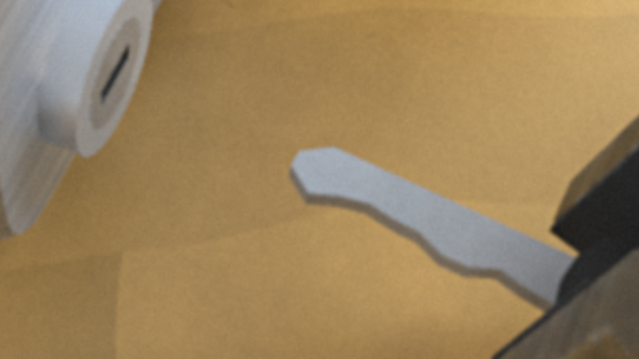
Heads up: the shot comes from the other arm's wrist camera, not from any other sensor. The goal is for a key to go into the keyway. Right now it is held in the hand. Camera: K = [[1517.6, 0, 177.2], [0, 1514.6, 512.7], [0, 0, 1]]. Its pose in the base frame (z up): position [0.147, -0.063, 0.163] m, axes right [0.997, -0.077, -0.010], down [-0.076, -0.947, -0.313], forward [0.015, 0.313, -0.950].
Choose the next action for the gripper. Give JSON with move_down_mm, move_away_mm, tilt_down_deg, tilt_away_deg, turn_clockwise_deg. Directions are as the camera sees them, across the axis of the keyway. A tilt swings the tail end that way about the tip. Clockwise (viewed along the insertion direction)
{"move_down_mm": -1.8, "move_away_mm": 3.9, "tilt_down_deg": -3, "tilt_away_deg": -2, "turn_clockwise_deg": -5}
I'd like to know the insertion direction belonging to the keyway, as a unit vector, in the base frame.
[-0.87, 0.49, 0.00]
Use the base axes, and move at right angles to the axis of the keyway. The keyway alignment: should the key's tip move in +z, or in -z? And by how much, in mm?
-z, 2.4 mm
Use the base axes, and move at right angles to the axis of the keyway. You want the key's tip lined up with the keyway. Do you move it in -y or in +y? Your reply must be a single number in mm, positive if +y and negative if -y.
3.1
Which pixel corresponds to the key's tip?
(293, 163)
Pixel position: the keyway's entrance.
(114, 73)
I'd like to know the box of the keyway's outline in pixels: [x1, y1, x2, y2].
[100, 42, 129, 105]
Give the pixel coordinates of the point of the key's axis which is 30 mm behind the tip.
(557, 284)
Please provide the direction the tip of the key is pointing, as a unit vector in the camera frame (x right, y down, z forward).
[-0.89, -0.44, 0.10]
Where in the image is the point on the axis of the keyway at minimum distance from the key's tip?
(305, 149)
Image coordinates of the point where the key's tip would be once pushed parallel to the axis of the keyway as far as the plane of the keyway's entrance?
(99, 85)
